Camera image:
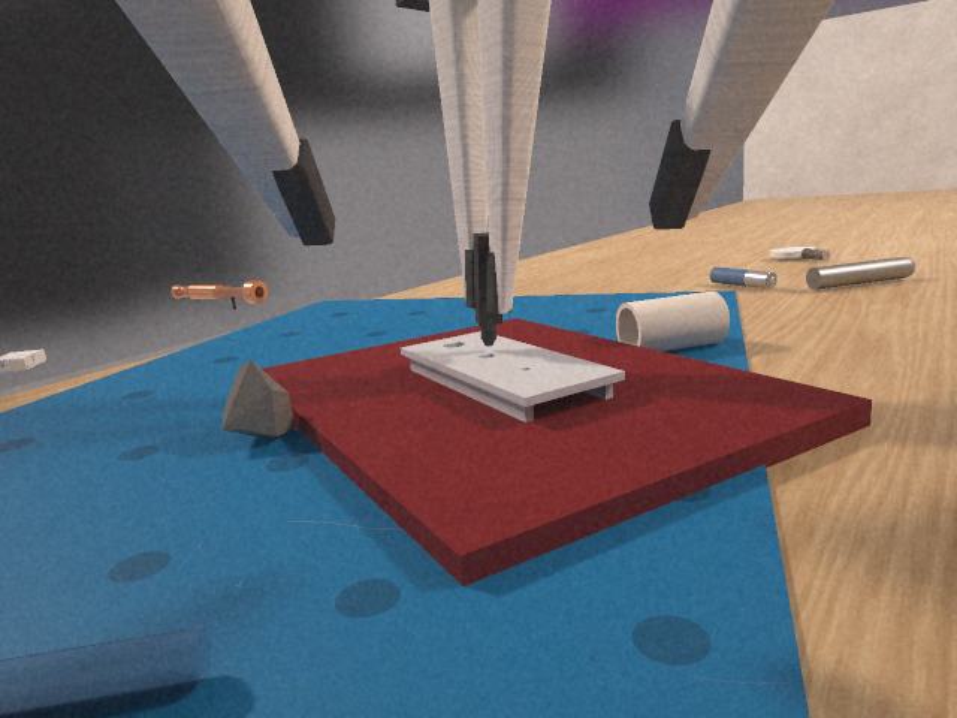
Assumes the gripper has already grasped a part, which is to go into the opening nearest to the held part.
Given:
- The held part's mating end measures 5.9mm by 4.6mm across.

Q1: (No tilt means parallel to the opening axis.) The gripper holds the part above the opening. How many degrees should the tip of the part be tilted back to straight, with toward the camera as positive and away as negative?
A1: +8°

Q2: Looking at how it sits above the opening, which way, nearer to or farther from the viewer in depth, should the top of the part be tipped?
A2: Away from the viewer

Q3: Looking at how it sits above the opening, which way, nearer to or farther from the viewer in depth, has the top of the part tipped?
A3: Toward the viewer

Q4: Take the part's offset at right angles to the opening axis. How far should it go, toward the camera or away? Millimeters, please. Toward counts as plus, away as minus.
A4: +7.4 mm

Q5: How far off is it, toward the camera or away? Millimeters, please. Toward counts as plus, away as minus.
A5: -7.4 mm

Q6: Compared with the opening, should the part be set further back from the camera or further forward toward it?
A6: Further forward

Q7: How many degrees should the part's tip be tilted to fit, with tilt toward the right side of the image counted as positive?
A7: 4°

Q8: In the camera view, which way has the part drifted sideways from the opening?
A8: To the right
